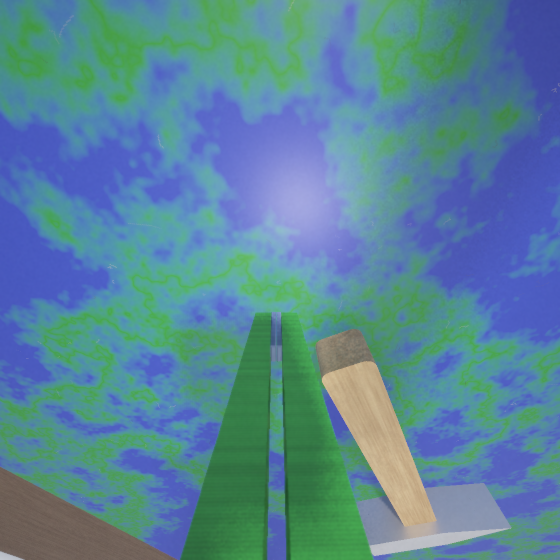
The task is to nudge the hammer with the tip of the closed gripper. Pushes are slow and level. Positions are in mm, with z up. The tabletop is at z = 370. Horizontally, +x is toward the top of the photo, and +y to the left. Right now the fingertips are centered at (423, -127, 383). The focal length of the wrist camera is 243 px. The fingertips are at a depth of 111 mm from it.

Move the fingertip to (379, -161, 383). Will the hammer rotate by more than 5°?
No
